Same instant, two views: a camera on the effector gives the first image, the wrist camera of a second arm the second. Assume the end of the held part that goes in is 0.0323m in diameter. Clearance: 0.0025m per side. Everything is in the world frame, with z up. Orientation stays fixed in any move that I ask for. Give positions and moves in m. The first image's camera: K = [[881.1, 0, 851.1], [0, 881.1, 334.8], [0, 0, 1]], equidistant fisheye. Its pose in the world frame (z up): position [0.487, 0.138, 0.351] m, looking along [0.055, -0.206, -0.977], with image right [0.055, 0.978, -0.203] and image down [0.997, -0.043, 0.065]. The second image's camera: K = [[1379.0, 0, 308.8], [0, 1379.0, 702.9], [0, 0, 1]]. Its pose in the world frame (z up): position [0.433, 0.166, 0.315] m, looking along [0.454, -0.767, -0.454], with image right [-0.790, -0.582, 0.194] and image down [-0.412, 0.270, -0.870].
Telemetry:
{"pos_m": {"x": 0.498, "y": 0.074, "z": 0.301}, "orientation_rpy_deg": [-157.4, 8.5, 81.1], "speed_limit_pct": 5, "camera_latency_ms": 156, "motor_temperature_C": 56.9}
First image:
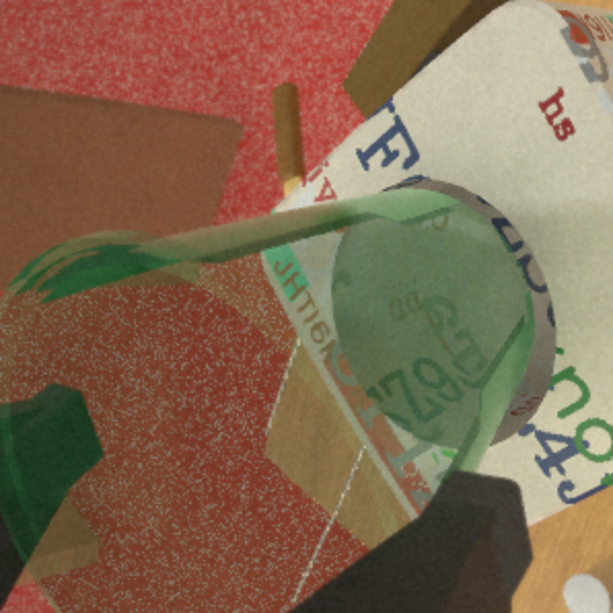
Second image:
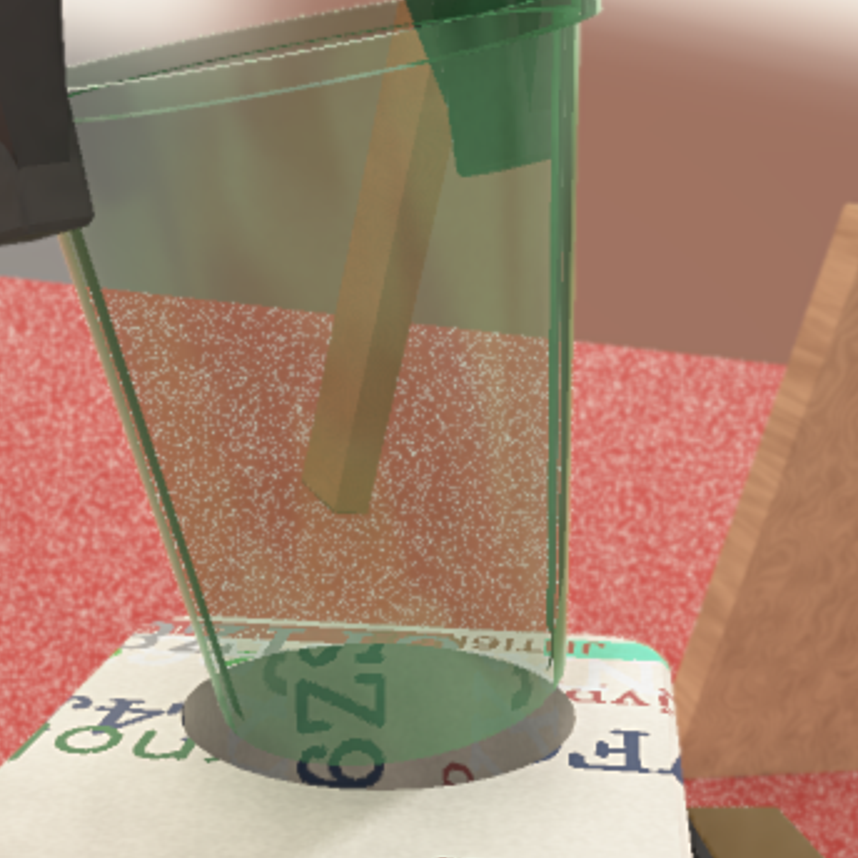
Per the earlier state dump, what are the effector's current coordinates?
{"x": 0.498, "y": 0.074, "z": 0.301}
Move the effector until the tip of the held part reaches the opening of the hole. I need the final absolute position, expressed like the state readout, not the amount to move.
{"x": 0.499, "y": 0.073, "z": 0.296}
